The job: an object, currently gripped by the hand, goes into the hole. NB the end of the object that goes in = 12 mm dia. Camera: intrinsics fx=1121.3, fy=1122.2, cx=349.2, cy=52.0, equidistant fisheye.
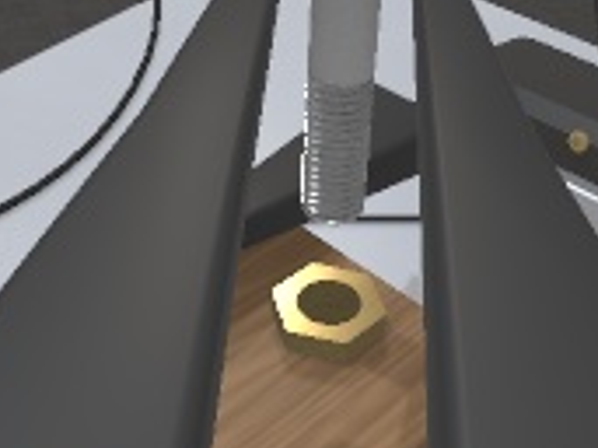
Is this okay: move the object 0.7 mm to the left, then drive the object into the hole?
Not yet. That move goes the wrong way. Shift the object 0.7 mm to the right. Then push it straight in.
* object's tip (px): [332, 206]
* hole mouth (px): [328, 301]
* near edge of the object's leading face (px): [331, 226]
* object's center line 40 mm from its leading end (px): [344, 21]
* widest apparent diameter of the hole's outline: 66 px
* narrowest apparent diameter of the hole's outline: 45 px
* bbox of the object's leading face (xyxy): [302, 187, 363, 226]
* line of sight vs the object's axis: 50°
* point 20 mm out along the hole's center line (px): [334, 226]
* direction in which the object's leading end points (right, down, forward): [-0.06, 0.85, 0.53]
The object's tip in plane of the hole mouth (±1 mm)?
no
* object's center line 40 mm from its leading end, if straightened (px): [346, 21]
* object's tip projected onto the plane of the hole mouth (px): [325, 302]
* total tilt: 1°
